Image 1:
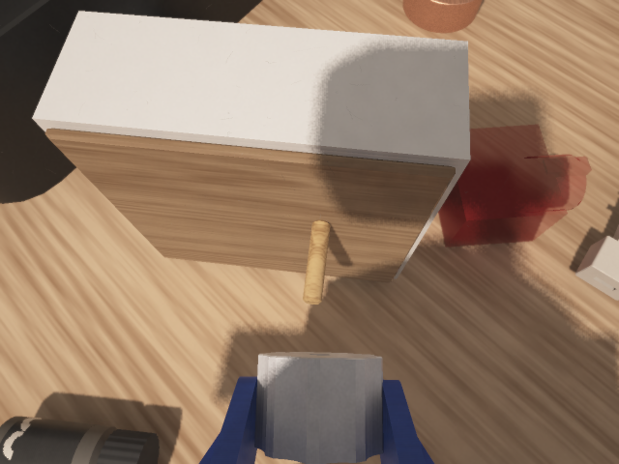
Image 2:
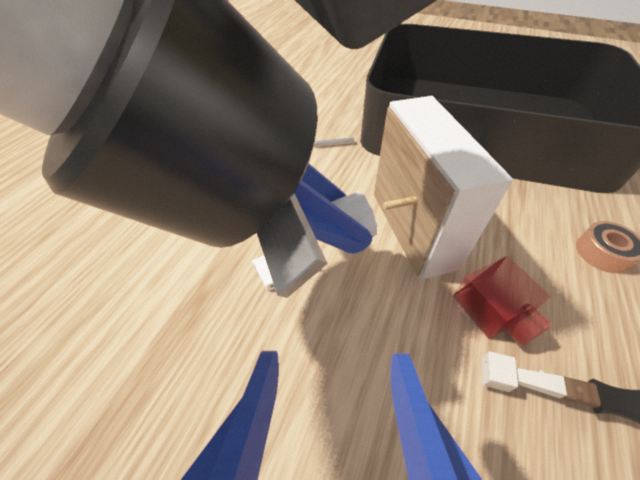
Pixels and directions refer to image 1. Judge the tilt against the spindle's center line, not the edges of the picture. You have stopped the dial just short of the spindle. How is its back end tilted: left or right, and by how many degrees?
Right, 6°

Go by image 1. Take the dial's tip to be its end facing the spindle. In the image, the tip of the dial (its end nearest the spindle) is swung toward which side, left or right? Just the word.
left

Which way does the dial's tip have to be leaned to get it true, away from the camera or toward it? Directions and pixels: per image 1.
Away

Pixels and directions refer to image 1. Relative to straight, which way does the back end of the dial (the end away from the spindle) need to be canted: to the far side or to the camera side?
Camera side

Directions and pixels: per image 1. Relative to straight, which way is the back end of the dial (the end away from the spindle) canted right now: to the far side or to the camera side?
Far side

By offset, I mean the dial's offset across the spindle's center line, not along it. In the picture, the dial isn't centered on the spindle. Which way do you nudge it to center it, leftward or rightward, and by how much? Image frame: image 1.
Leftward, 3.6 mm

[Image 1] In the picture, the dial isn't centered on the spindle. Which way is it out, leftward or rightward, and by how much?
Rightward, 3.6 mm

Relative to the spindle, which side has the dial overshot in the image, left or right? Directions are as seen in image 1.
Right
